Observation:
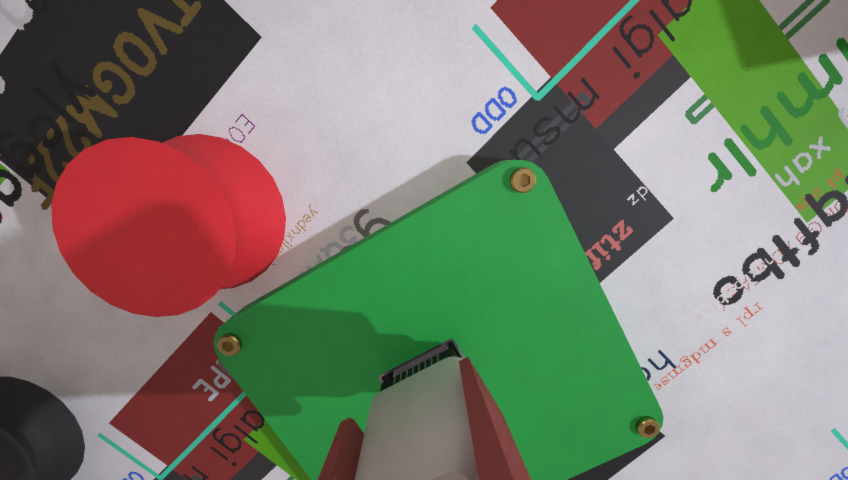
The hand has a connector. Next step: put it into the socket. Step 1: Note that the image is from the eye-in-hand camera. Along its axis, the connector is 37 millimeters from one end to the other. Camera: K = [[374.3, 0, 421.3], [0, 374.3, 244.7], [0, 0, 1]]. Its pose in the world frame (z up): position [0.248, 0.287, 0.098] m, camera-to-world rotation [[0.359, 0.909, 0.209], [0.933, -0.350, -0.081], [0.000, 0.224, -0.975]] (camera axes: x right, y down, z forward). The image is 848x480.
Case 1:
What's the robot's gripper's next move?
It's lined up and straight, so push it straight in.
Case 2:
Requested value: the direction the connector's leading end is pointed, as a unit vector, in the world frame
[0.00, 0.00, -1.00]
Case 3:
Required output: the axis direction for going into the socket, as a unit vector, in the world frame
[0.00, 0.00, -1.00]
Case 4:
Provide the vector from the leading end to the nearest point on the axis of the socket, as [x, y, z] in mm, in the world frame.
[0.0, 0.0, 0.0]
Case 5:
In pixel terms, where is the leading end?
(421,372)
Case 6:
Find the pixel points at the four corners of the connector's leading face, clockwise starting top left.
(381,382), (451,346), (461,362), (391,398)
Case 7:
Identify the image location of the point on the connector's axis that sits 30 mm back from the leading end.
(421,466)
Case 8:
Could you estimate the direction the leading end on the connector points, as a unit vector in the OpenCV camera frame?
[0.00, -0.22, 0.97]
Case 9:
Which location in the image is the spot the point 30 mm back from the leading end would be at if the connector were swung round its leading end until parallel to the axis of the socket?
(421,466)
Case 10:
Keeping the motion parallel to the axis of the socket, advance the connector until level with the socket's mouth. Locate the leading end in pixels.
(421,367)
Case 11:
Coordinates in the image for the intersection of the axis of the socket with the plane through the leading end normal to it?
(421,372)
